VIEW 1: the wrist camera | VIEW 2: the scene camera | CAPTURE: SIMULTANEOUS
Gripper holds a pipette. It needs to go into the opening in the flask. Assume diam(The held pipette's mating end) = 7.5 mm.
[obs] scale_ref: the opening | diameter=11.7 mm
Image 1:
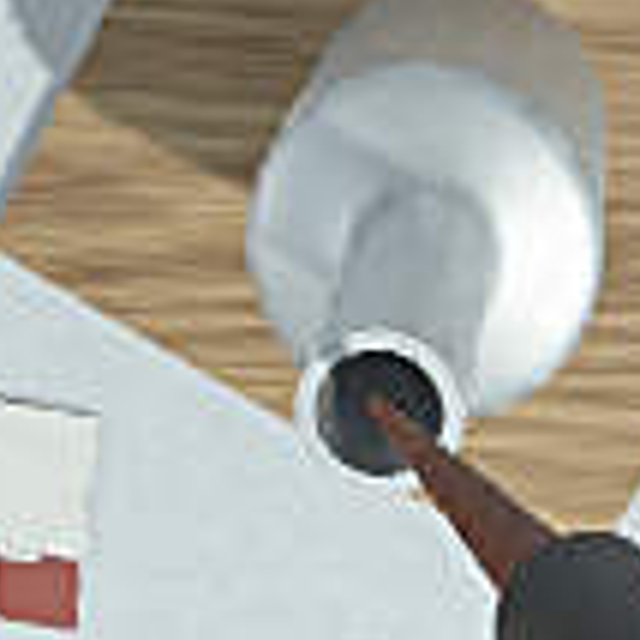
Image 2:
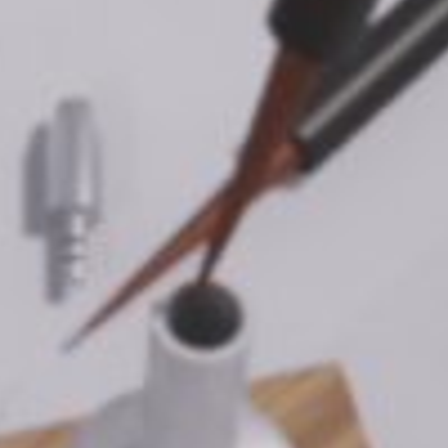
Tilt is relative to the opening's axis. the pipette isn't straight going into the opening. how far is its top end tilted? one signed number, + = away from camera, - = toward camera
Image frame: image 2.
+17°

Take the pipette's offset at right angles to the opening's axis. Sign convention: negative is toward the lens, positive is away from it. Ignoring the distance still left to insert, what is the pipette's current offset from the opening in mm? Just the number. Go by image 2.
1.2

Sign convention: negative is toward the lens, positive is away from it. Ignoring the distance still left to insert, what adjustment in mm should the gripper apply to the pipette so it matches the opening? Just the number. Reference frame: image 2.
-1.2

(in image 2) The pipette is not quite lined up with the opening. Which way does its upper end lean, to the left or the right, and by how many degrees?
To the right, 12°

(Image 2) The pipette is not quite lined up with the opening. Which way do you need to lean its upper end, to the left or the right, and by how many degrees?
To the left, 12°

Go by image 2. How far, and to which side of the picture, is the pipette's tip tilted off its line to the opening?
12° to the left

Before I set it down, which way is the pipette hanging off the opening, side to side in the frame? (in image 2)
Left
